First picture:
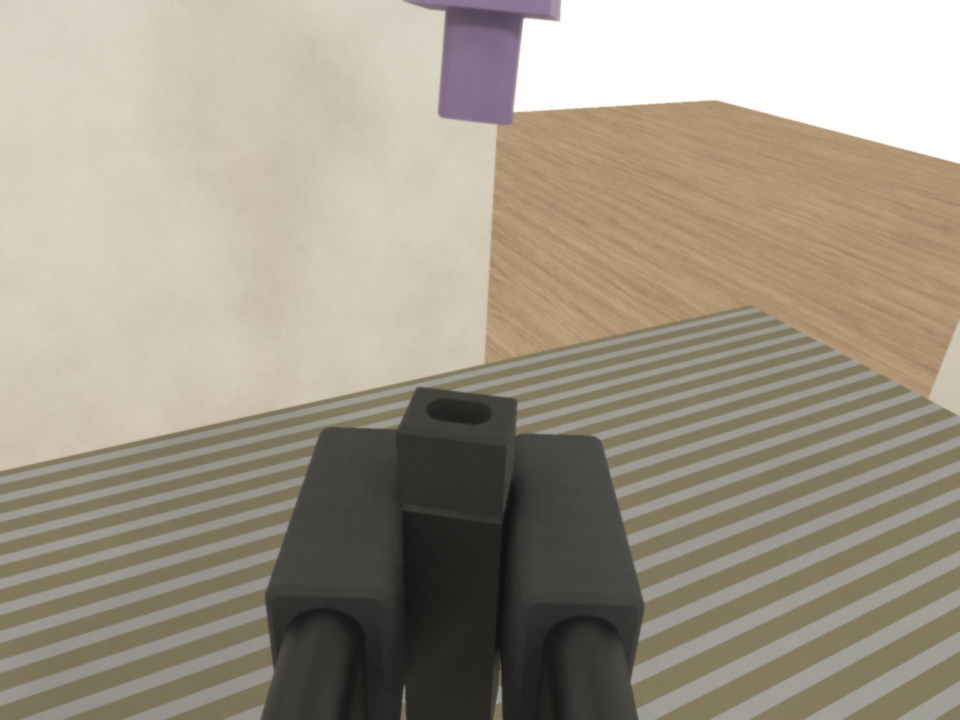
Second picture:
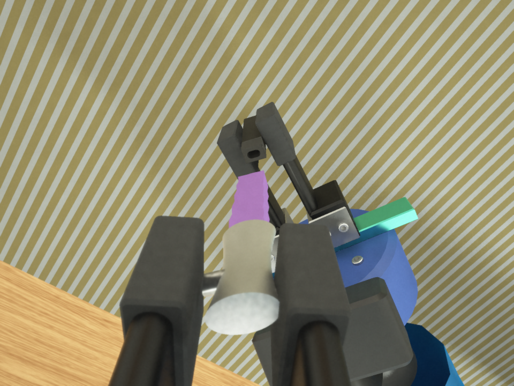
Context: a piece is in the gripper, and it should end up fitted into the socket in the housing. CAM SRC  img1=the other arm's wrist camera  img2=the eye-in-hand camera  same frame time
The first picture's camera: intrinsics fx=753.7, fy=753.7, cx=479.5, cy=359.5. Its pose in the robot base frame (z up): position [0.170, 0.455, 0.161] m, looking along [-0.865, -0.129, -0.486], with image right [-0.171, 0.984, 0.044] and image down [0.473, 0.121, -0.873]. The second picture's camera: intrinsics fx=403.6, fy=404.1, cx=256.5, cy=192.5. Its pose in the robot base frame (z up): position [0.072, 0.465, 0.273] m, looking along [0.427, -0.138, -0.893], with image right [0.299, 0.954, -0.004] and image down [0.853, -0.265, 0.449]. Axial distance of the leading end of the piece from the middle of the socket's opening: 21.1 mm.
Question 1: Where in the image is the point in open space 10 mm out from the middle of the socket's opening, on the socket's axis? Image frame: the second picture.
[253, 165]

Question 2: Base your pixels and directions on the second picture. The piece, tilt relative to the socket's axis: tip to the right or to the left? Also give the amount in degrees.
Right, 1°

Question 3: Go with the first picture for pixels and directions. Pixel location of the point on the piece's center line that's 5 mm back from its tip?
[483, 32]

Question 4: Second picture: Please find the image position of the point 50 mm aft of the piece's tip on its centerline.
[248, 242]

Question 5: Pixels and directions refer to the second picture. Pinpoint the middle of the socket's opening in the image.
[253, 154]

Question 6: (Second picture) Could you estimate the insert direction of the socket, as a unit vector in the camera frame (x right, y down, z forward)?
[0.00, -0.48, 0.88]

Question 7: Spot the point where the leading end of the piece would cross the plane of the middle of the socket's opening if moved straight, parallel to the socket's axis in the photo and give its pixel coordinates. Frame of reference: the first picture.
[467, 404]

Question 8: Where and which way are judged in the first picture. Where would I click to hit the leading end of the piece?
[475, 120]

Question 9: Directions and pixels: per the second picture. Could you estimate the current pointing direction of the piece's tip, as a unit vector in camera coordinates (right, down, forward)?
[0.01, -0.32, 0.95]

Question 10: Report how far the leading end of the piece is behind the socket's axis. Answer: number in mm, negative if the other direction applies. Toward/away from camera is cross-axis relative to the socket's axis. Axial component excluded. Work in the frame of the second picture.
-1.1

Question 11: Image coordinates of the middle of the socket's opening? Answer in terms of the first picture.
[459, 411]

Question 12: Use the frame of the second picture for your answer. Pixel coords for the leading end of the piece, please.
[253, 176]

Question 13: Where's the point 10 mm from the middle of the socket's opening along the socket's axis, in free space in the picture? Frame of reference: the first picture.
[461, 290]

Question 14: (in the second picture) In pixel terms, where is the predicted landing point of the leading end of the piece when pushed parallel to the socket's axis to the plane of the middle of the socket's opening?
[254, 151]

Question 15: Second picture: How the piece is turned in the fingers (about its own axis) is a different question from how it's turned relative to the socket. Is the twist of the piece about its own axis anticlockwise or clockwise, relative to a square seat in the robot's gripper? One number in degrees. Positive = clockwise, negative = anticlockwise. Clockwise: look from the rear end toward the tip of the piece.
-19

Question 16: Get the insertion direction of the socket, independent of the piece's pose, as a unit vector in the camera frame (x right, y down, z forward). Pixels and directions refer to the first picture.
[-0.03, 0.86, 0.52]

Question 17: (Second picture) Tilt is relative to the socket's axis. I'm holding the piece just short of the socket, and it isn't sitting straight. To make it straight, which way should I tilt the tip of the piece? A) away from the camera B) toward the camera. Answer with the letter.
B

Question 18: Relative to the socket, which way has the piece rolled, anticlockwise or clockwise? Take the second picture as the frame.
Clockwise

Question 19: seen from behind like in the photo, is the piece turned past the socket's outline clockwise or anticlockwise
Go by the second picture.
clockwise

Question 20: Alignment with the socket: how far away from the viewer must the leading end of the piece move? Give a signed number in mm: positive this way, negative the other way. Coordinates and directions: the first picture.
-0.9

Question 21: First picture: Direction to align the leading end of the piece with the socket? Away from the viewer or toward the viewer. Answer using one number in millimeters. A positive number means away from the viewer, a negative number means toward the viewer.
-0.9
